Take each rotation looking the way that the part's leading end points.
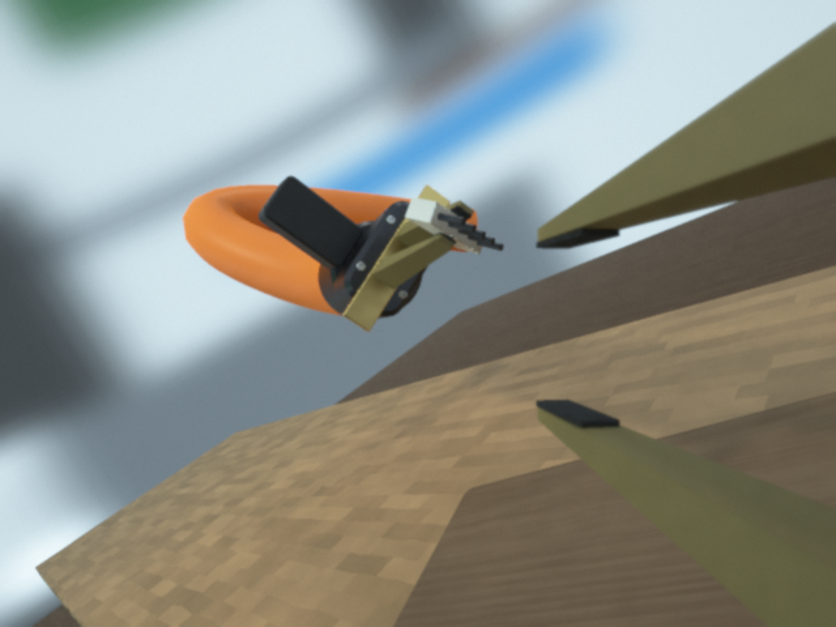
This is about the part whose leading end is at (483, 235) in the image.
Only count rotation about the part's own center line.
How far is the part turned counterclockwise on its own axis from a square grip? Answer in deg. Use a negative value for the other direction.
-16
